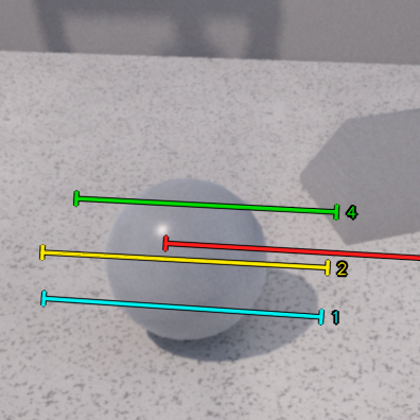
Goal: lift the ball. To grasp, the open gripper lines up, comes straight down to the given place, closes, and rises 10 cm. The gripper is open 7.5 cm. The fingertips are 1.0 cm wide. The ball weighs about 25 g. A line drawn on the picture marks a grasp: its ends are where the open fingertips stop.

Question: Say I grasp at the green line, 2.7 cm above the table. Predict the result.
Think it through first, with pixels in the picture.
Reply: Open fingertips: (76, 198) and (336, 212)
Way in: clear.
The fingers overlap it by 1.0 cm from their tips.
They meet a corner or a slope.
That's too steep for friction to hold.
Answer: It slips out as the fingers close.
